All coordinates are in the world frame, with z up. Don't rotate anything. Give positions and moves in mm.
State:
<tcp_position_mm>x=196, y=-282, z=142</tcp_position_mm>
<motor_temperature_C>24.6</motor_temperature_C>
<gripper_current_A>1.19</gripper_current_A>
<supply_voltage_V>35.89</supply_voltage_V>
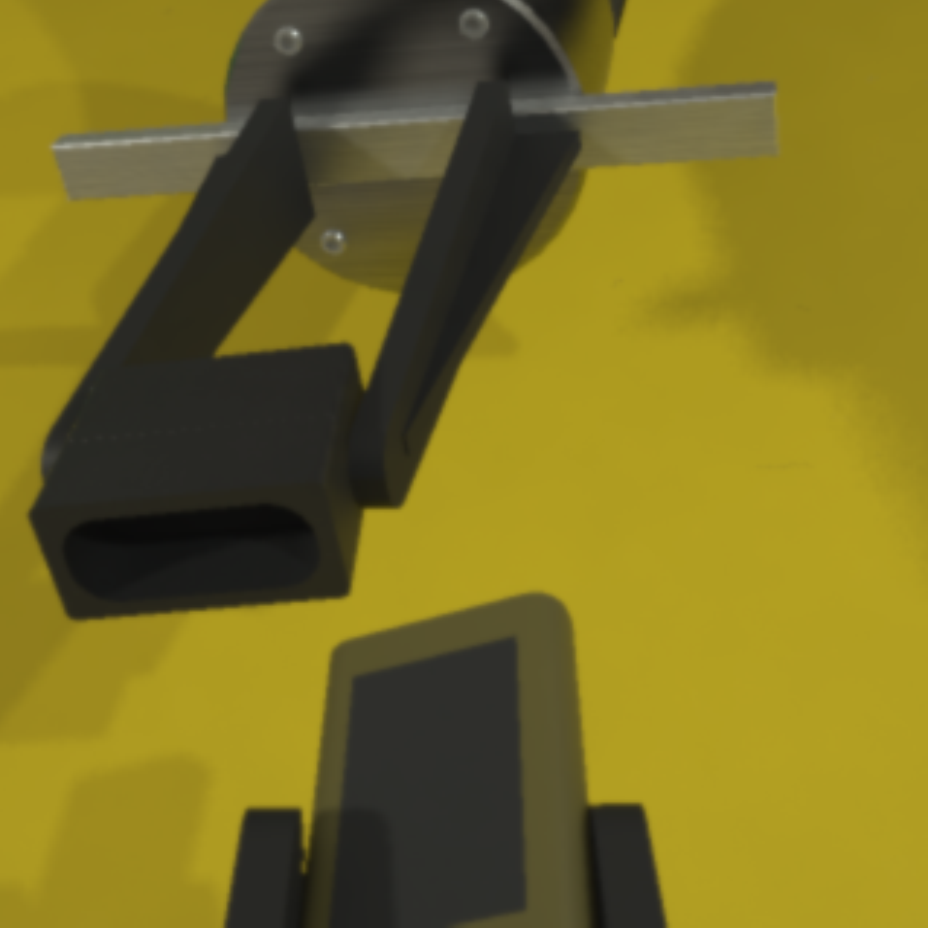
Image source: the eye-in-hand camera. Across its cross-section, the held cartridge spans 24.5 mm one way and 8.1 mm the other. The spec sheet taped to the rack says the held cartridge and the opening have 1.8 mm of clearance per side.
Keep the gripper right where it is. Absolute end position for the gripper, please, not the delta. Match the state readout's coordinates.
x=196, y=-282, z=142
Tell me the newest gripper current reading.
1.19 A
